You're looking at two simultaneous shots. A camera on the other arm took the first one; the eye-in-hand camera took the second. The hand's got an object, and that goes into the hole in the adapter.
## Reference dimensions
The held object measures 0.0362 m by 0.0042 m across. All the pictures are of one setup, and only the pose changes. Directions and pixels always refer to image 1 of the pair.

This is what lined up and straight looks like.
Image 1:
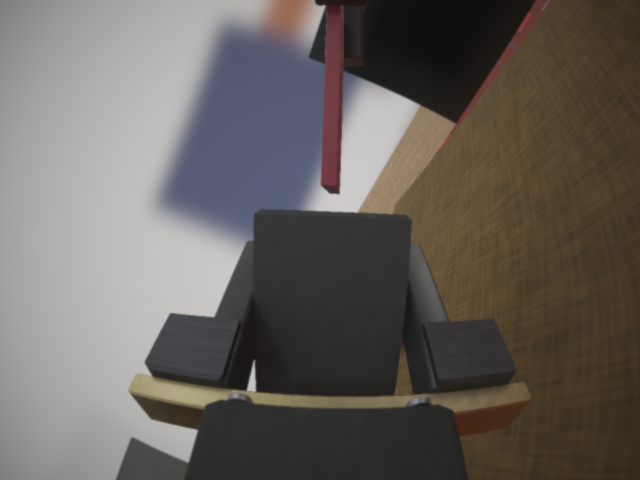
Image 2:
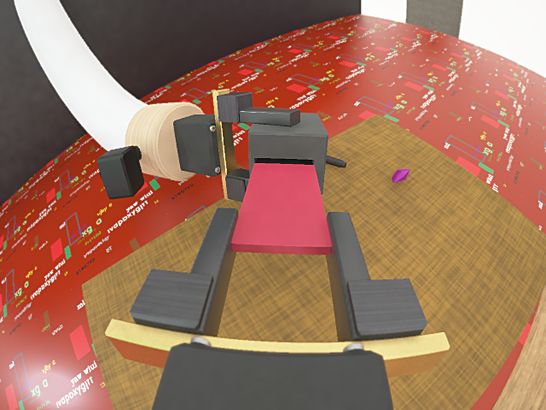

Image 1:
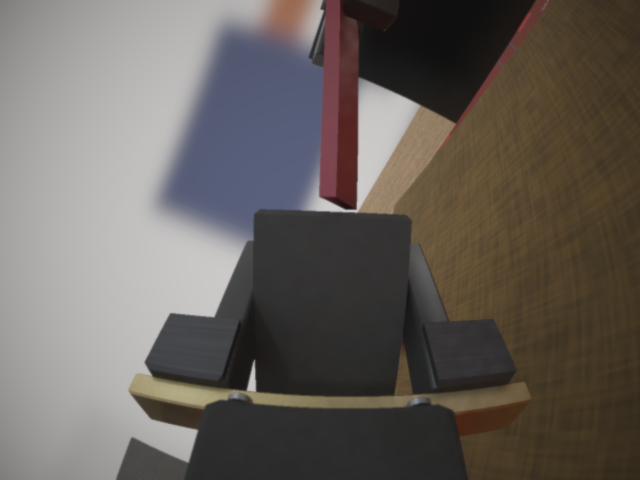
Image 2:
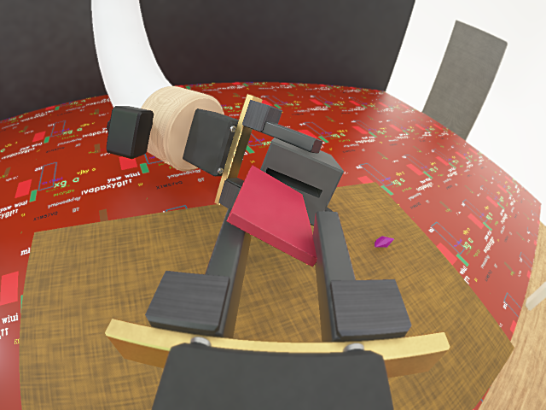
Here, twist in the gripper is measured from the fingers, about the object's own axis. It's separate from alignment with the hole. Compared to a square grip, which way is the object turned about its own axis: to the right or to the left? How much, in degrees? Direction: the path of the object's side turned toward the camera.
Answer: 29.8° left
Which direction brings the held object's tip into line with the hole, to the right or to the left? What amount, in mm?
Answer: 3.1 mm left
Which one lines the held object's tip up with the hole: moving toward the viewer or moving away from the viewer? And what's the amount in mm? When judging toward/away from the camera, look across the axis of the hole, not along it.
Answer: 10.4 mm away
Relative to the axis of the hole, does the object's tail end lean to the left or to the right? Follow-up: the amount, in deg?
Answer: 0.3° left
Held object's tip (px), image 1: [341, 204]
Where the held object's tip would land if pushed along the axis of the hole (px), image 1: [341, 211]
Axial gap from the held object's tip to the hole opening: 2.1 mm
